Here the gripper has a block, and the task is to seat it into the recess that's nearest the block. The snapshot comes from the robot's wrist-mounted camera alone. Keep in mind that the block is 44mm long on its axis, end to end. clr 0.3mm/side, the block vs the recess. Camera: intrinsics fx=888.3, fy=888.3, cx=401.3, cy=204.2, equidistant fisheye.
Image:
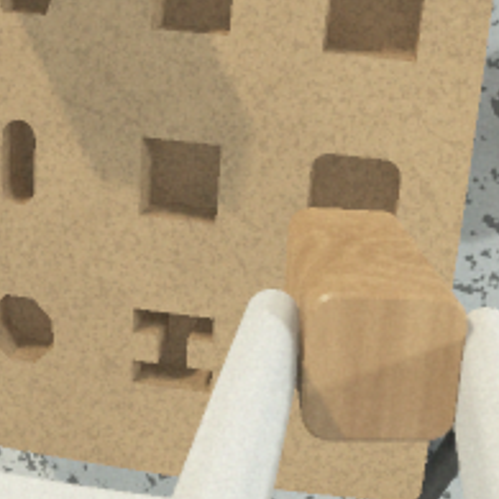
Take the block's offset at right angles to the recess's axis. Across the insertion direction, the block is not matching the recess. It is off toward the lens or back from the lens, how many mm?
Toward the lens, 2 mm.
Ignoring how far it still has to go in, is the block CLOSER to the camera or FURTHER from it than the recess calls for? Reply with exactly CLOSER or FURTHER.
CLOSER
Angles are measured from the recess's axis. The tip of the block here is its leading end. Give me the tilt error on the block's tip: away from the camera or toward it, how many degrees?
Away from the camera, 5°
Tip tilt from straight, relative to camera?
5° away from the camera.
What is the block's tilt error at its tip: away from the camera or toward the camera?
The tip is off by 5° away from the camera.
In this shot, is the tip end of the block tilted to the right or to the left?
It's tilted to the left.
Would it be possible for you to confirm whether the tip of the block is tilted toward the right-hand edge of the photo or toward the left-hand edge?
It is tilted toward the left-hand edge.
